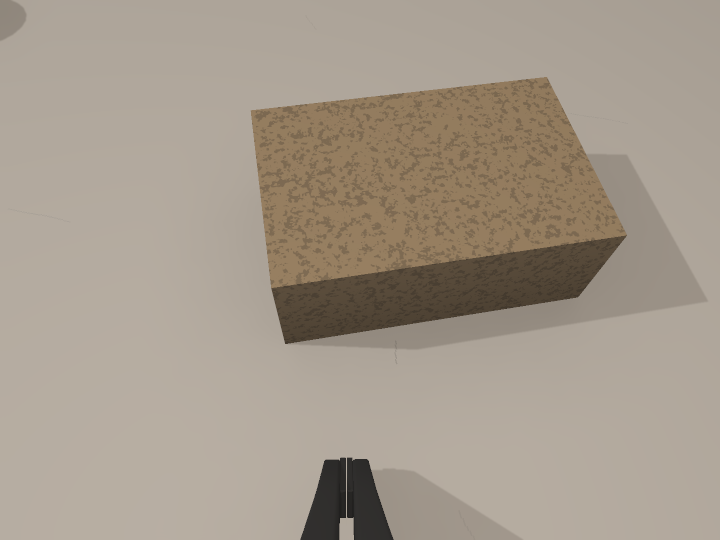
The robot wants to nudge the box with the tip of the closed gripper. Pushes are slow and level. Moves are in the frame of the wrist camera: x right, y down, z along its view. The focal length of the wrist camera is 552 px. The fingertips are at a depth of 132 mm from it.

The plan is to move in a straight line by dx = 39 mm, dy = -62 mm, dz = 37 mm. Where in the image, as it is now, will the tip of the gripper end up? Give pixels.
[475, 223]

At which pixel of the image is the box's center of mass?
[419, 206]

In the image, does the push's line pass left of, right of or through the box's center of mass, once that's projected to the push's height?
Right of it

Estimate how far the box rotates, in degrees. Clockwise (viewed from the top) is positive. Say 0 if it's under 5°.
-25
